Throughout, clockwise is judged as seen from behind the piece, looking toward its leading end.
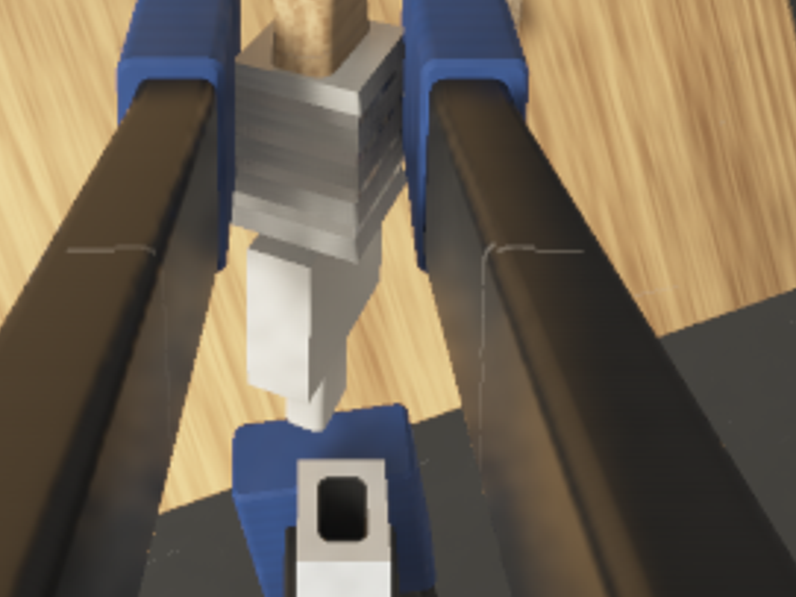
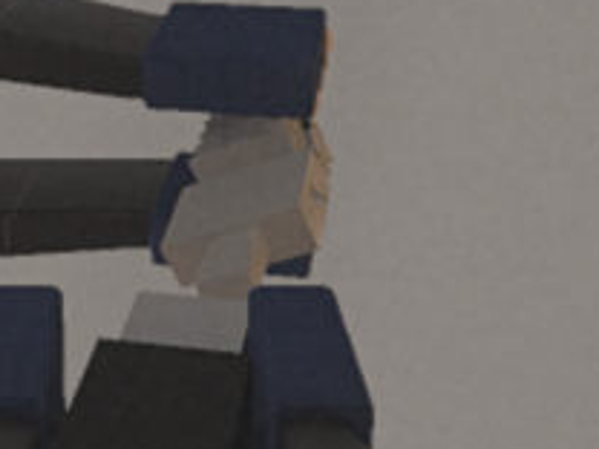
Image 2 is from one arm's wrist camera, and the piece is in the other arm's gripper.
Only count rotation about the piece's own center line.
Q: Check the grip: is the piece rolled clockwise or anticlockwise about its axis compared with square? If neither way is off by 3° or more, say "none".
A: clockwise
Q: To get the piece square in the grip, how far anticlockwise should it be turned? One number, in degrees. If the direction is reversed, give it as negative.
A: 24
